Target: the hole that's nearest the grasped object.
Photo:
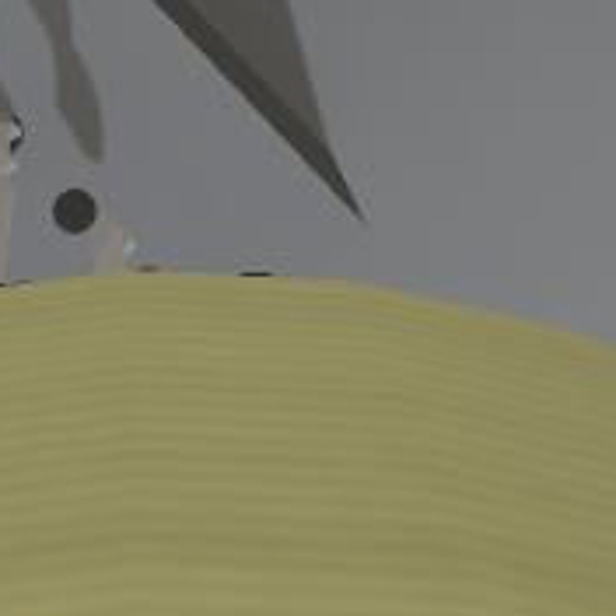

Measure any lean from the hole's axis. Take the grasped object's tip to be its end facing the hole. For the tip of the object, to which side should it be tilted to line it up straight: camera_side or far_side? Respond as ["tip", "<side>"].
["tip", "camera_side"]

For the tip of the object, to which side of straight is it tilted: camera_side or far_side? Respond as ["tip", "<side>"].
["tip", "far_side"]

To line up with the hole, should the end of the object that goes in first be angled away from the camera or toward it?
toward

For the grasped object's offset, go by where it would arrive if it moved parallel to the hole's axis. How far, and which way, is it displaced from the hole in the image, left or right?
3.2 mm right

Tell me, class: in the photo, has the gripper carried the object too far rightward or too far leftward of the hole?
It has carried it too far rightward.

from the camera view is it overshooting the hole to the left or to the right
to the right
